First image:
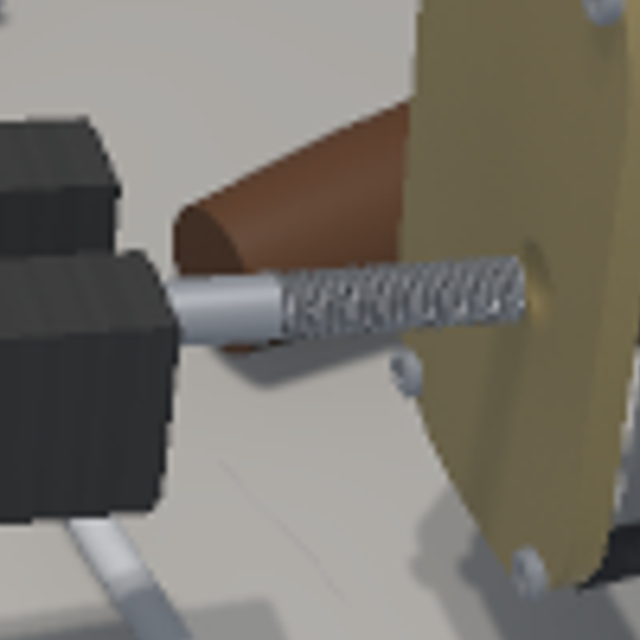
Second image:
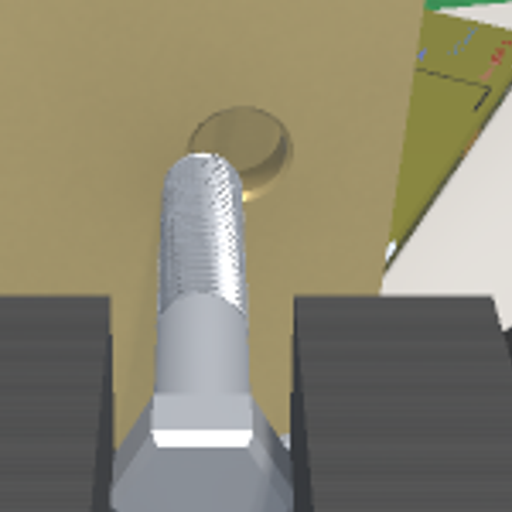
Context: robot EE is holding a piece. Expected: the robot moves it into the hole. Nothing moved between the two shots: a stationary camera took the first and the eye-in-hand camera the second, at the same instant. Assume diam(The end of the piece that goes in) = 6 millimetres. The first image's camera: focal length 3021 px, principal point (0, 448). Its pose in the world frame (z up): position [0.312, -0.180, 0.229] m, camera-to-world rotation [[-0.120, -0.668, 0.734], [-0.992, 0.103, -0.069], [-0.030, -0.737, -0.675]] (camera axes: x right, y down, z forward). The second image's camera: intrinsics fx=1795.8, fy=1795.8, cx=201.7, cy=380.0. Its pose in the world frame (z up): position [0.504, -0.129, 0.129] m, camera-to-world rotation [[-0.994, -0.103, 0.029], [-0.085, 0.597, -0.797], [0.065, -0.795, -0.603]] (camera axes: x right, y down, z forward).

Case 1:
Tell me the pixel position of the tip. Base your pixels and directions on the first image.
(514, 289)

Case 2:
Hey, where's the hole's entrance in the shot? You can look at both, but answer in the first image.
(534, 284)

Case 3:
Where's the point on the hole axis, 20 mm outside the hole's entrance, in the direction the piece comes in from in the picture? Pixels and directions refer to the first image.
(315, 331)

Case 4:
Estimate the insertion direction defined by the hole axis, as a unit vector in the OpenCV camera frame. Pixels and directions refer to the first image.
[0.96, -0.21, 0.19]

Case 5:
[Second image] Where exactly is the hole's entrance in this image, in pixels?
(239, 154)

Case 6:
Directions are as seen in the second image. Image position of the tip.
(202, 187)

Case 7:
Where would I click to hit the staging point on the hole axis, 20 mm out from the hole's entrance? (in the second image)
(268, 310)

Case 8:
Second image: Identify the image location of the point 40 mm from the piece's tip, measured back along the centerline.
(202, 496)

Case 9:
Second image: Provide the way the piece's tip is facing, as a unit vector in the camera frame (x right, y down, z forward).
[0.00, -0.52, 0.86]

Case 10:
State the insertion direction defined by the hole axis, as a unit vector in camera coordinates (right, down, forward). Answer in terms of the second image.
[-0.08, -0.61, 0.79]

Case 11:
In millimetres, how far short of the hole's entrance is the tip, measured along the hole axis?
0.5 mm

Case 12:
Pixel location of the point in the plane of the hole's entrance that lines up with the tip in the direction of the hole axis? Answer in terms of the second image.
(201, 183)

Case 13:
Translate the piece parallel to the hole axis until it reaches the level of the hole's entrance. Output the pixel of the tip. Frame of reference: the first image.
(519, 288)

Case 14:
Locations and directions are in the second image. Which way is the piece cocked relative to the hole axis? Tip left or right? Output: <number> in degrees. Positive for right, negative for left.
3

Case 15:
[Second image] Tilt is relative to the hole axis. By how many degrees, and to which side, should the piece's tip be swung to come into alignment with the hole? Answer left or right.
3 degrees, left

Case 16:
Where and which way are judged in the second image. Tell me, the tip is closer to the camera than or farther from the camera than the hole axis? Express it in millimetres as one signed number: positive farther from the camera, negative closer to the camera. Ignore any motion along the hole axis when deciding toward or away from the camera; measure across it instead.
1.9

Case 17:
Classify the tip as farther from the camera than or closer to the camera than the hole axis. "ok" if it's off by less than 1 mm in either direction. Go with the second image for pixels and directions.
Farther

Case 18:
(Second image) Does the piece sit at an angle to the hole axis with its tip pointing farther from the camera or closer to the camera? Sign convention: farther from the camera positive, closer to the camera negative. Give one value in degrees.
7

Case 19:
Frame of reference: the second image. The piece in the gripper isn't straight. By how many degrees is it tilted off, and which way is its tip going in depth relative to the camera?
7°, tip away from the camera

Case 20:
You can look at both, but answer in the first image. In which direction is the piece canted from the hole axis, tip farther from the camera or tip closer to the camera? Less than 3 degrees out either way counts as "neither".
neither
